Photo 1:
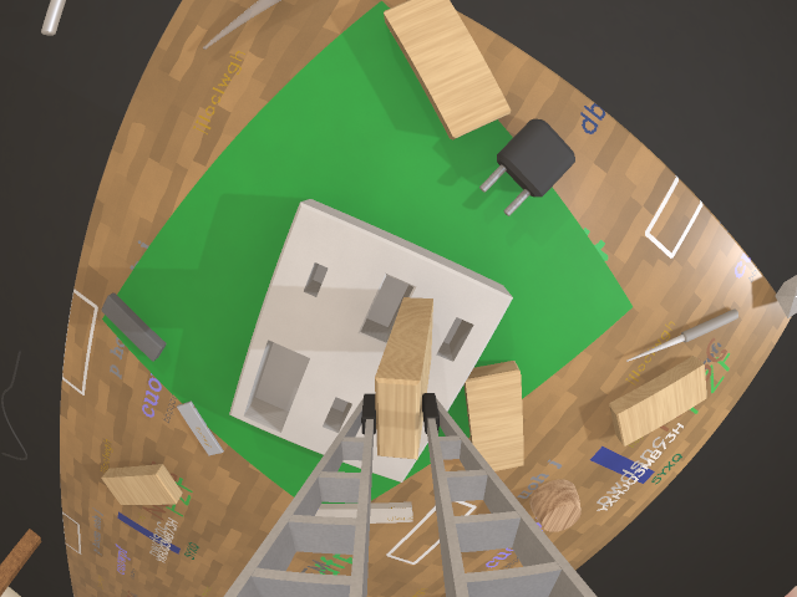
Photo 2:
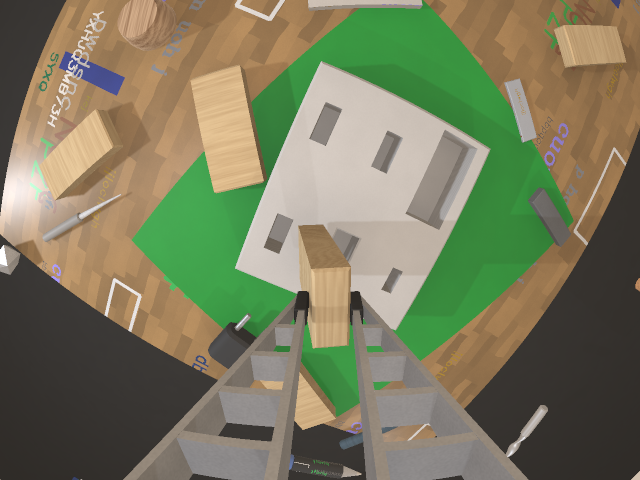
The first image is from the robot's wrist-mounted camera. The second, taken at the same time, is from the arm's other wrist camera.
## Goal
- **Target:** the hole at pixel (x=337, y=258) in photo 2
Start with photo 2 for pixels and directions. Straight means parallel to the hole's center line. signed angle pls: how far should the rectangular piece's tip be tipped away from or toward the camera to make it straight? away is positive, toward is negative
-2°
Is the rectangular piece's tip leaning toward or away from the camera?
It's leaning away from the camera.
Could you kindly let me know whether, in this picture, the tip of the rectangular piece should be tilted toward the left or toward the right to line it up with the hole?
The tip should be tilted toward the right.
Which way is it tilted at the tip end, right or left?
left
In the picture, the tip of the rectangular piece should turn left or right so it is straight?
right
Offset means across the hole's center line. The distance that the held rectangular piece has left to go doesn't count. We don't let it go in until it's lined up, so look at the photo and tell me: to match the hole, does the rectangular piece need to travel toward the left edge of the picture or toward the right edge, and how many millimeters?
Toward the right edge, 16.4 mm
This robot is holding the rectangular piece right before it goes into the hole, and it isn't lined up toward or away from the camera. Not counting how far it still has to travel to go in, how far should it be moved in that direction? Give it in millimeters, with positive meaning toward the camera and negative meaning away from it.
-7.9 mm
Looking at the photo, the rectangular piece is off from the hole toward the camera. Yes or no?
Yes
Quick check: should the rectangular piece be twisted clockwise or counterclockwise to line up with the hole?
clockwise
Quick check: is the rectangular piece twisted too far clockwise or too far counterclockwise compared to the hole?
counterclockwise
